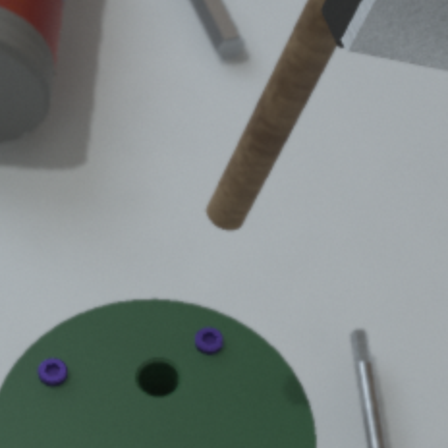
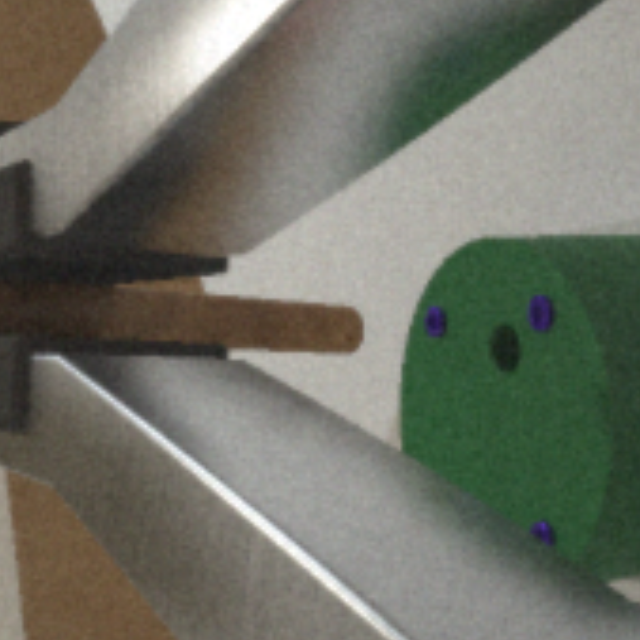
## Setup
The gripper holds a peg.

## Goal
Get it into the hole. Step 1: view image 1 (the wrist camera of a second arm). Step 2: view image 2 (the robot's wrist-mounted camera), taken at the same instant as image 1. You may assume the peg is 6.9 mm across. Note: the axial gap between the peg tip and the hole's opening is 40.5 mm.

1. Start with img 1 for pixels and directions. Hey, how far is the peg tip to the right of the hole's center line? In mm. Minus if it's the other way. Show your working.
Leading end at (222, 219), hole at (158, 377)
Gap along the axis ≈ 40.5 mm
Pushed straight in, it lands at (210, 345)
Its miss has a component of 50.3 px to the right
Scale that way ≈ 5.02 px/mm
Offset = 50.3 / 5.02 = 10.0 mm
Answer: 10.0

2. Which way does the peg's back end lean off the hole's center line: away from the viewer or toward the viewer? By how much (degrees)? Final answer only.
10 degrees away

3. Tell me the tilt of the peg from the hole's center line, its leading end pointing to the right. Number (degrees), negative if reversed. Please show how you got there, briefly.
Leading end at (222, 219)
30 mm back along its center line: (293, 80)
If it were straight, that would be at (234, 93)
The difference has a component of 59.5 px to the right
At about 6.67 px/mm, that's 59.5 / 6.67 = 8.9 mm
Its back end leans asin(8.9 / 30) = 17° that way, so its leading end points to the left
Answer: -17

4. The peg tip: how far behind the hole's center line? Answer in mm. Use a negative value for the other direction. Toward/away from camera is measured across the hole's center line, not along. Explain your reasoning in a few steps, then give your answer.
Img 1: leading end at (222, 219), hole at (158, 377)
Img 2: leading end at (350, 330), hole at (504, 349)
Let g be the gap along the axis, d the offset away from img 1's camera, and s the offset to the right in img 1
s ≈ 10.0 mm
In img 1 it looks 27.1 mm out along the axis: 0.51 g + 0.86 d - 0.04 s = 27.1
In img 2 it looks 23.1 mm out along the axis: 0.76 g - 0.21 d - 0.61 s = 23.1
Solving: g = 40.6 mm, d = 7.9 mm
Answer: 7.9
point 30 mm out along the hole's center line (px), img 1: (160, 290)
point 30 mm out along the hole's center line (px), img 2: (368, 360)
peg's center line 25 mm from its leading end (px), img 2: (232, 322)
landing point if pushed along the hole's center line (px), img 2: (545, 318)

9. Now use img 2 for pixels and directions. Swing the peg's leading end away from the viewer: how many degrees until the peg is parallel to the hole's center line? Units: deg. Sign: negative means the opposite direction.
-20

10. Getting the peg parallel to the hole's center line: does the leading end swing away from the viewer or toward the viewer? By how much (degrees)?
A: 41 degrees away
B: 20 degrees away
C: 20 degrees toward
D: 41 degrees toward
C

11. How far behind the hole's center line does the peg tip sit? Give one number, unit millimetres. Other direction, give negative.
-12.0
